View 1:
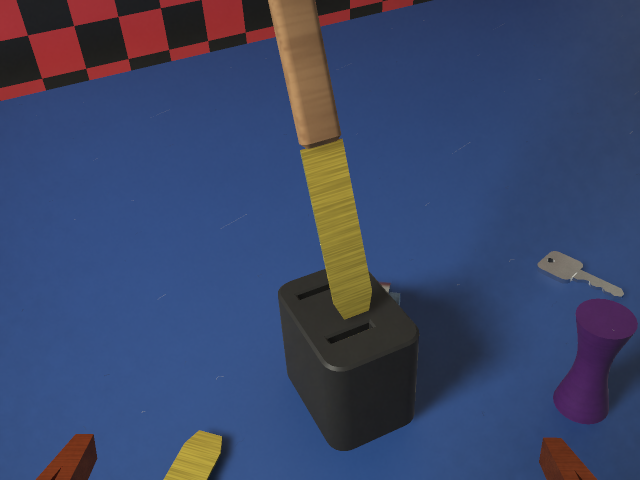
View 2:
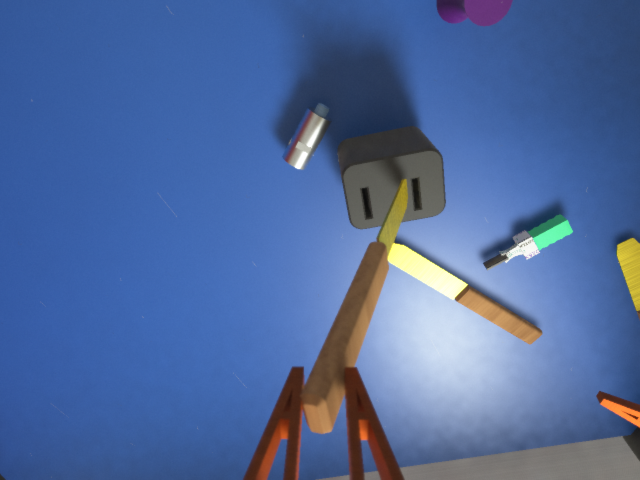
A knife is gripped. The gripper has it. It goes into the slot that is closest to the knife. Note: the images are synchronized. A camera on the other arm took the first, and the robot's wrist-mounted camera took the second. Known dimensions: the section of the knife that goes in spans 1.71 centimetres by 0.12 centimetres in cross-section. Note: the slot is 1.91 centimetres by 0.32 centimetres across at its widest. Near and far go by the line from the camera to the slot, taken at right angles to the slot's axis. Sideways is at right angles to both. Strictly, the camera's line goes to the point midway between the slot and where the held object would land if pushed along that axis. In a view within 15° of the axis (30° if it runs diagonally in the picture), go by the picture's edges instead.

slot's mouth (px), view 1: (350, 331)
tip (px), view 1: (356, 314)
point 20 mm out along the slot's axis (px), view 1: (349, 294)
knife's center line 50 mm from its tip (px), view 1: (332, 198)
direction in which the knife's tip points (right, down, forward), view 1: [0.21, 0.92, 0.33]
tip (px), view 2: (406, 187)
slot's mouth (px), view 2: (416, 194)
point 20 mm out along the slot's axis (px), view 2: (424, 208)
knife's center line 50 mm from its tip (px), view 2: (389, 230)
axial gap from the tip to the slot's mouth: 2 mm
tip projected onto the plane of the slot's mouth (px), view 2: (406, 186)
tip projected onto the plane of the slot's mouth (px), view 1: (356, 318)

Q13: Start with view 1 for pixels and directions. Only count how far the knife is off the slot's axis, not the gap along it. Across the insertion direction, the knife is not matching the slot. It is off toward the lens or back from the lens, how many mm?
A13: Back from the lens, 8 mm.

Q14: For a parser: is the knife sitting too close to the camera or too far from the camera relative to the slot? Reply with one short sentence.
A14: It is too far from the camera.

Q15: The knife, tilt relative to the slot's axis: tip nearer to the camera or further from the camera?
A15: nearer

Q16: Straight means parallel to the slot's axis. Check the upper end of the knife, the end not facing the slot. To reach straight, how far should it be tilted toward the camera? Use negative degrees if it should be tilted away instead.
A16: 18°

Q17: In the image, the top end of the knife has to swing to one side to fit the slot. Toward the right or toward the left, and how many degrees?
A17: Toward the right, 9°

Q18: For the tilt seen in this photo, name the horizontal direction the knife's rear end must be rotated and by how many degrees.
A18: Right, 9°

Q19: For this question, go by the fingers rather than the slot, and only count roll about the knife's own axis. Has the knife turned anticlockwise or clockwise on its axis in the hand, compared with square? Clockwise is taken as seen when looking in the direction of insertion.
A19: anticlockwise
